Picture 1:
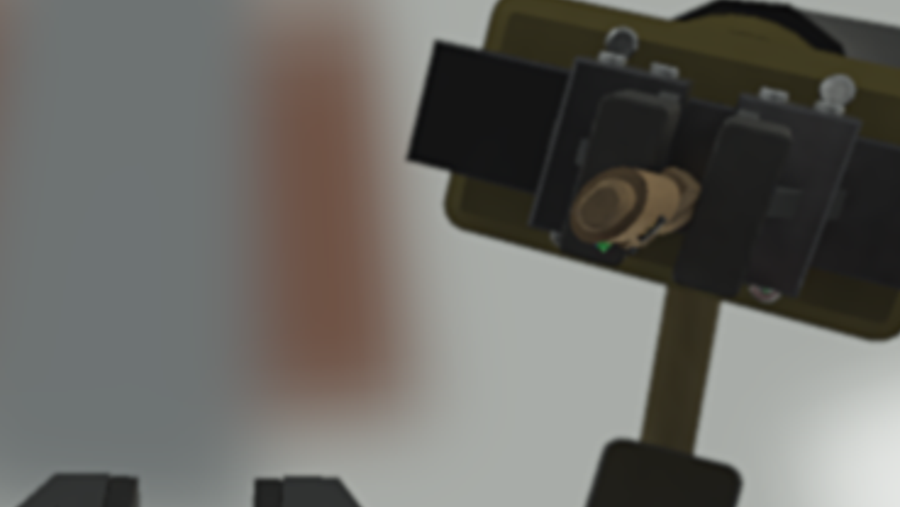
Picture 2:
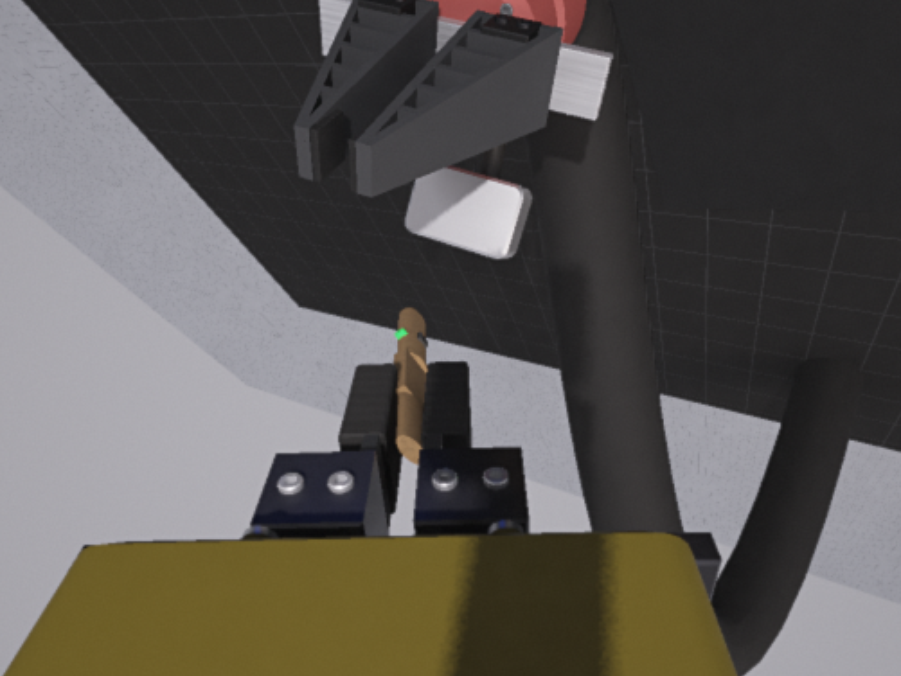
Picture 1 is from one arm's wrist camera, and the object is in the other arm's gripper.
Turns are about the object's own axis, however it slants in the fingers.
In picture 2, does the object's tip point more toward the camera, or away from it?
Away

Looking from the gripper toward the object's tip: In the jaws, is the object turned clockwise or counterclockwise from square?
Counterclockwise
